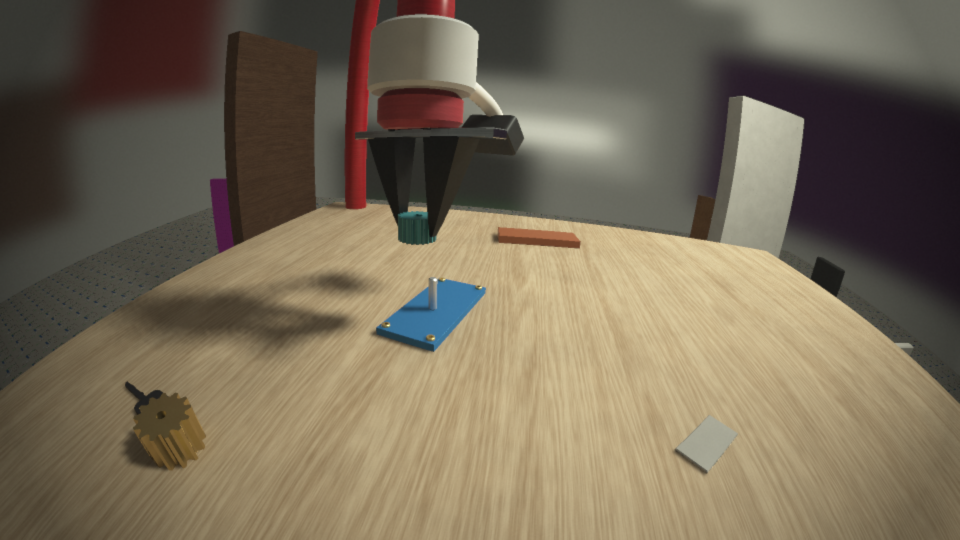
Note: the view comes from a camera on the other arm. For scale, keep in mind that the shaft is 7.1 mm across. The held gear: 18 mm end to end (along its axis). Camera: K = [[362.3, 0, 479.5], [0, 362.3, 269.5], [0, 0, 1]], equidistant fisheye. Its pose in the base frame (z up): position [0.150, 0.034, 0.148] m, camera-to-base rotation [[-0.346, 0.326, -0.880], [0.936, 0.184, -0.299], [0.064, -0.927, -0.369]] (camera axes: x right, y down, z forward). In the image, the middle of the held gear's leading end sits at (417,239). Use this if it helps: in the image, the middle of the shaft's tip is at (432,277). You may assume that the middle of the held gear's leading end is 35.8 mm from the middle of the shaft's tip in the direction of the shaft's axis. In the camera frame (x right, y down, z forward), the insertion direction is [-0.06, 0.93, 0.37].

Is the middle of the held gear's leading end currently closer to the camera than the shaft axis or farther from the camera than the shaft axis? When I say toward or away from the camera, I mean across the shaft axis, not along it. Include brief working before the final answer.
Lower end at (417,239), shaft at (432,277)
Gap along the axis ≈ 35.8 mm
Pushed straight on, it lands at (417,284)
Its miss has a component of 6.4 px closer to the camera
Scale that way ≈ 0.52 px/mm
Offset = 6.4 / 0.52 = 12.3 mm
Answer: Closer
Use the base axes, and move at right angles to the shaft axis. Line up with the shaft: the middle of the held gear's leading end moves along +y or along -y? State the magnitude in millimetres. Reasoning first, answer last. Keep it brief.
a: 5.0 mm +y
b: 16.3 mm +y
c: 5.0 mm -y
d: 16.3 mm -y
Move right ≈ 12.3 mm, along [-0.47, 0.88, 0.00]
Move farther from the camera ≈ 12.4 mm, along [-0.88, -0.47, 0.00]
y: 12.3 × 0.88 + 12.4 × -0.47 = 5.0 mm
Answer: a
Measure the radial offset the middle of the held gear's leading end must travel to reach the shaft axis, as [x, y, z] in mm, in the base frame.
[-16.7, 4.9, 0.0]
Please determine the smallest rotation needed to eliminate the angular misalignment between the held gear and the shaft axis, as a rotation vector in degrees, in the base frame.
[0, 0, 0]
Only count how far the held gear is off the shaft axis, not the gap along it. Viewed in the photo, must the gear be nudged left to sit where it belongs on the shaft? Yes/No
No
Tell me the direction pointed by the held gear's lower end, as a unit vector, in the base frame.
[0.00, 0.00, -1.00]
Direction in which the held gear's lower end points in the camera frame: [-0.06, 0.93, 0.37]
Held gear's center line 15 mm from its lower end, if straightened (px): (417,219)
